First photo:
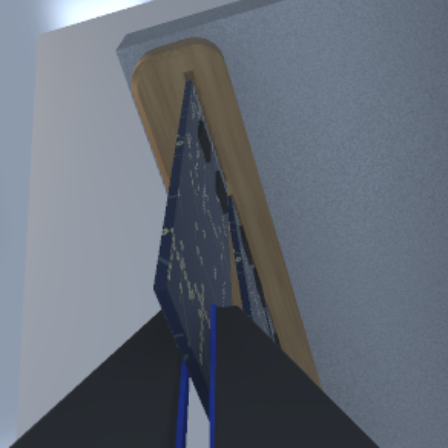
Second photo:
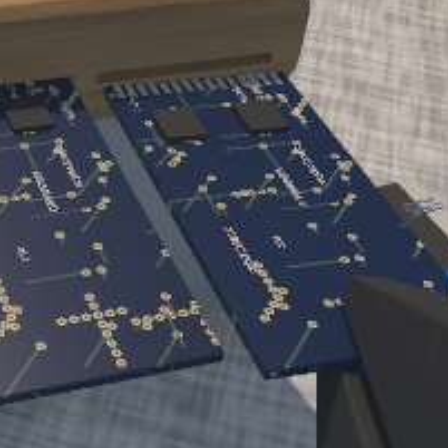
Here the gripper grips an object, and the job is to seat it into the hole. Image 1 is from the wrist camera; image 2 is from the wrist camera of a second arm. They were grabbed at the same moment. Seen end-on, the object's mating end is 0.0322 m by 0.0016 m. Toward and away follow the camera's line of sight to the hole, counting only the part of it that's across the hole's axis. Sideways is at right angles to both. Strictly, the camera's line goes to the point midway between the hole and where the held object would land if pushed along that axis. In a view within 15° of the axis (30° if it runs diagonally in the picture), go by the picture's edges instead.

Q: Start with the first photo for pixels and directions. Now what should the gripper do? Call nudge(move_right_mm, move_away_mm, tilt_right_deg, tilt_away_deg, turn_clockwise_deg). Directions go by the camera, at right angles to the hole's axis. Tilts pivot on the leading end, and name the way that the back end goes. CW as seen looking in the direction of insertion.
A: nudge(0.0, -0.2, 4, -4, 0)

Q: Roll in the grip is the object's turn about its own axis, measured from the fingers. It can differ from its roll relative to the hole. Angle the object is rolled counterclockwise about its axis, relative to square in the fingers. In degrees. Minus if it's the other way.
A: 15
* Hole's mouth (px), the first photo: [206, 130]
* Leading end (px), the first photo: [207, 136]
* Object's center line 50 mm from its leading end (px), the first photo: [202, 281]
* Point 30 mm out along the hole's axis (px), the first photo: [212, 185]
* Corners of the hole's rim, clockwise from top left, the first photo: [184, 74], [192, 72], [227, 182], [219, 184]
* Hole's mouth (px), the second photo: [187, 69]
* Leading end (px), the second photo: [194, 82]
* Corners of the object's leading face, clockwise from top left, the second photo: [103, 85], [282, 70], [280, 78], [103, 94]
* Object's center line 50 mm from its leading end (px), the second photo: [323, 270]
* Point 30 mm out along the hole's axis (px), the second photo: [264, 180]
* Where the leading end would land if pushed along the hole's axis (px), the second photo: [185, 70]
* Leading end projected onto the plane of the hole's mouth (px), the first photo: [206, 130]
